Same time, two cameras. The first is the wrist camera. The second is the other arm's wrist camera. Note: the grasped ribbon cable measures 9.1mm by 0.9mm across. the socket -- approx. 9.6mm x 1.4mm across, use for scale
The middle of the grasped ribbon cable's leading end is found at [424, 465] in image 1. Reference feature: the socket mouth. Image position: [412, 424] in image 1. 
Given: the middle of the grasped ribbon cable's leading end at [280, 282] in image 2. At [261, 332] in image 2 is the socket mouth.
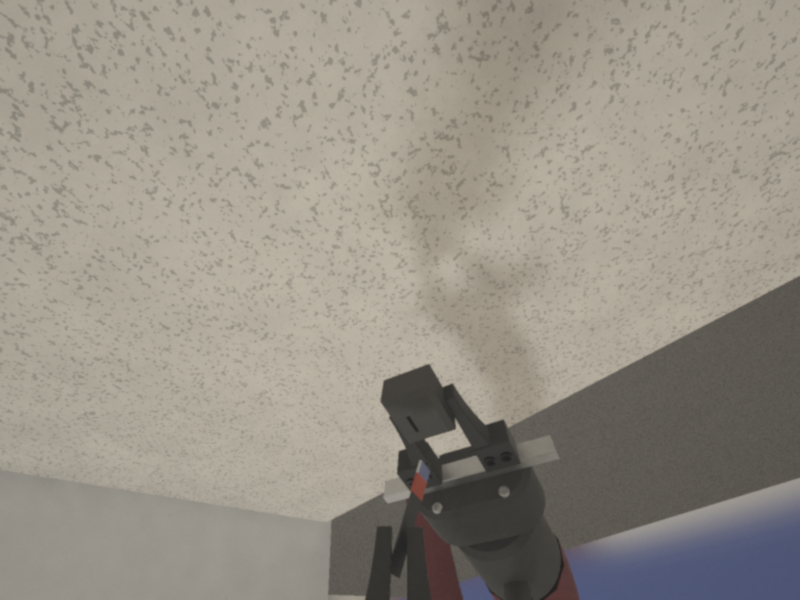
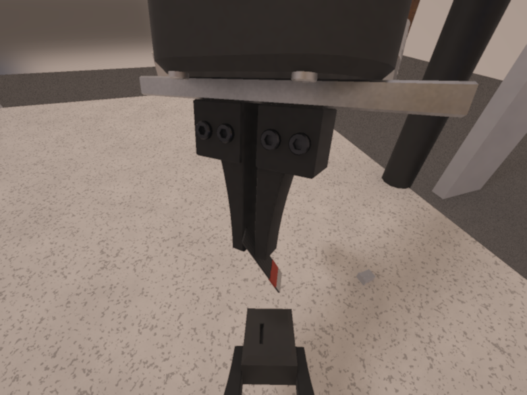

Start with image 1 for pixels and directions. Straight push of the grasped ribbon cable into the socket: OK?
No. Swing the grasped ribbon cable's tail end 16.1° right and 21.1° closer to the camera, pivoting on its tip. Turn it 9.8° counterclockwise, as seen from its tail end. Move the grasped ribbon cable 5 mm left and 8 mm farther from the camera. Then slide it straight in.
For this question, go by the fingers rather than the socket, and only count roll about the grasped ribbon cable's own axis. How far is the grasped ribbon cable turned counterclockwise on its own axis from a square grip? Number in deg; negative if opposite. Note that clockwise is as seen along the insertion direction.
22.0
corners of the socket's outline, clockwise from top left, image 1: [406, 417], [409, 416], [419, 431], [416, 432]
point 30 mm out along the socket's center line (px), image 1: [409, 492]
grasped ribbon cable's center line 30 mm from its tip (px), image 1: [395, 568]
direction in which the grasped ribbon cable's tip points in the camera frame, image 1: [0.33, -0.72, 0.61]
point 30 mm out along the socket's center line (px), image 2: [260, 281]
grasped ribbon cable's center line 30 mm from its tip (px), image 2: [247, 235]
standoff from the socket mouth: 25 mm
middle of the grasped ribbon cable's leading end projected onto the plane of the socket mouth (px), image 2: [278, 323]
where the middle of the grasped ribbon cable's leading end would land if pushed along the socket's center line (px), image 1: [425, 411]
